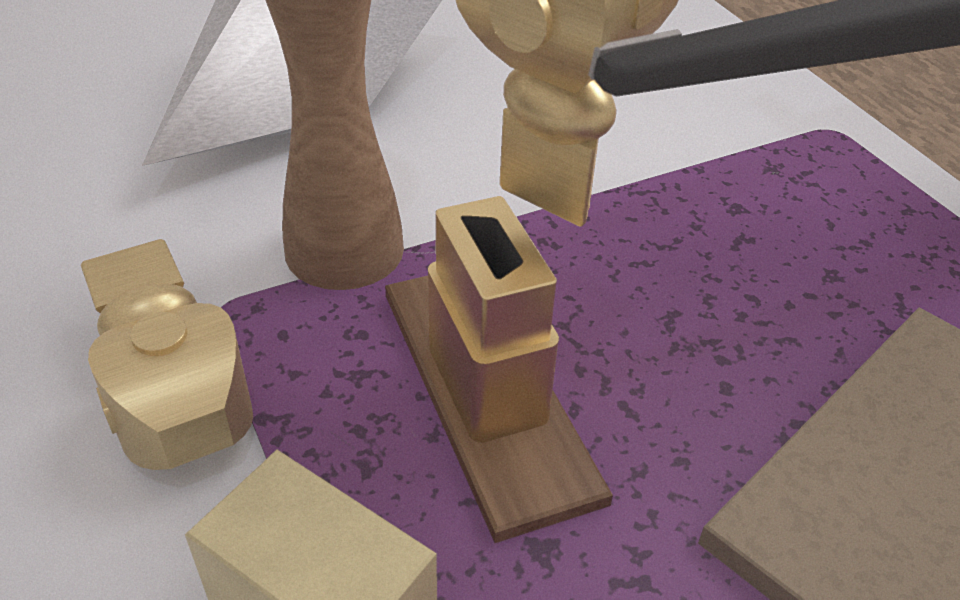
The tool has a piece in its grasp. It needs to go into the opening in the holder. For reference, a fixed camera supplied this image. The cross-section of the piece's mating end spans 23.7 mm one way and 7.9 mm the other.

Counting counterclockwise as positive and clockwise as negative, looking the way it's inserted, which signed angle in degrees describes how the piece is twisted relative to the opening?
31°
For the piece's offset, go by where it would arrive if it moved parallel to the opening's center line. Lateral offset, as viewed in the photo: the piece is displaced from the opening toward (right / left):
Right
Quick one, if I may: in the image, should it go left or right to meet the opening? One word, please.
left
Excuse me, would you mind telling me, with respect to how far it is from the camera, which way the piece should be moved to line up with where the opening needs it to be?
Nearer the camera
